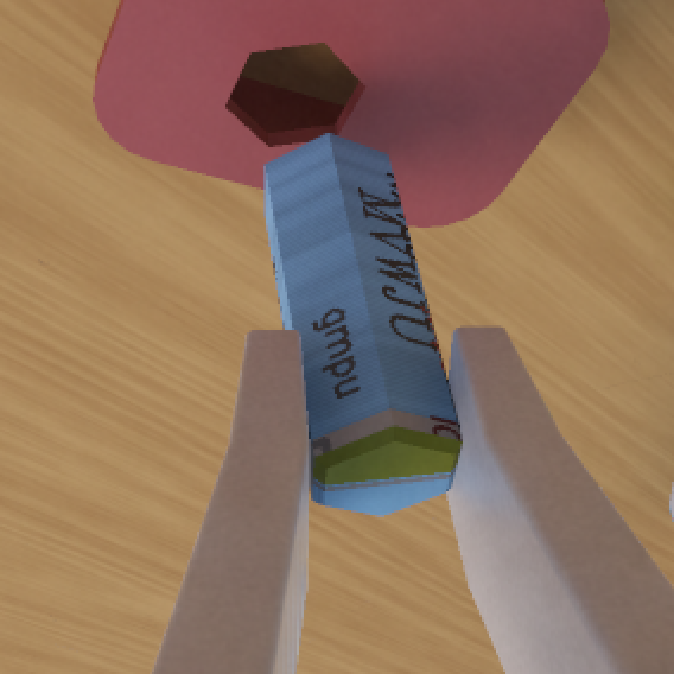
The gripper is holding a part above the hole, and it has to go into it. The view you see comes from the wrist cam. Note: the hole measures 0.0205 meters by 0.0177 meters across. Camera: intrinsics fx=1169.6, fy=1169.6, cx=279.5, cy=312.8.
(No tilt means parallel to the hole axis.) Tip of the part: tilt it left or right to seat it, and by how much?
Right by 4°

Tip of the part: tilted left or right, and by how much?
Left by 4°

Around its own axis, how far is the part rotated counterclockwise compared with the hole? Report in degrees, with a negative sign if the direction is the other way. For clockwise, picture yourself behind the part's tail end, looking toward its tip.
22

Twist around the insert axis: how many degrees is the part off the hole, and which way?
22°, counterclockwise

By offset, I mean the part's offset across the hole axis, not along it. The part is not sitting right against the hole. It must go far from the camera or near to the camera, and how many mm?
Near to the camera, by 5.9 mm.

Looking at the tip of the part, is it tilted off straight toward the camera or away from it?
Toward

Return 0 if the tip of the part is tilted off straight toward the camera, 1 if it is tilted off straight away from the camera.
0
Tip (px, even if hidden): (323, 178)
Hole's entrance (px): (295, 96)
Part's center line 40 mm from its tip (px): (373, 414)
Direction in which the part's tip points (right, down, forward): [-0.13, -0.78, 0.61]
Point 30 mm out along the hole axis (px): (308, 250)
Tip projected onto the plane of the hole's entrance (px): (318, 125)
